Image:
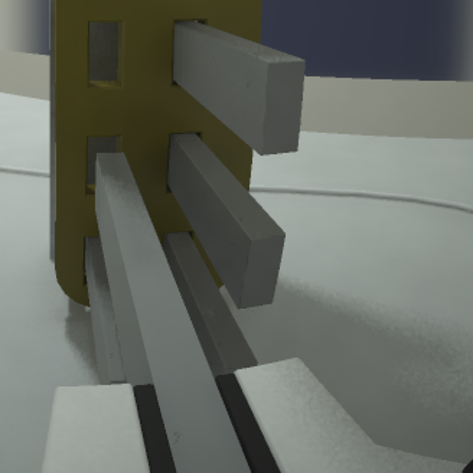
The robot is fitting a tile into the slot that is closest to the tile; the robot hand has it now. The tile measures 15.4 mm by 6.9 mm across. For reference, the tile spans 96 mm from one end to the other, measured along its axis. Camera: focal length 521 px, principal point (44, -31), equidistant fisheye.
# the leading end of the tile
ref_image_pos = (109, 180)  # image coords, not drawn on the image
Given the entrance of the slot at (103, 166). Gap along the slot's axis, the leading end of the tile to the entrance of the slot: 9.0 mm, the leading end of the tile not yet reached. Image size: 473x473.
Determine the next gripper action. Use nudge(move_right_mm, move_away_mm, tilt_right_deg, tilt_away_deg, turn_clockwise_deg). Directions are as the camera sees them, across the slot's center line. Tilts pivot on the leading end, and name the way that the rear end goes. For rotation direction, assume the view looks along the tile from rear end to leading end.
nudge(-0.4, -0.4, 0, 0, 0)

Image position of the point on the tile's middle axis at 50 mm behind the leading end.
(140, 292)

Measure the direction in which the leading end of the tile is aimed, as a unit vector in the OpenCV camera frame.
[0.01, 0.00, 1.00]

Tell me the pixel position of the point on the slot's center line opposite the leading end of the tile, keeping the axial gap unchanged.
(107, 179)

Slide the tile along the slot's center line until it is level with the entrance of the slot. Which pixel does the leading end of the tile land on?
(105, 167)

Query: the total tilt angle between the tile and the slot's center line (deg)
0 deg
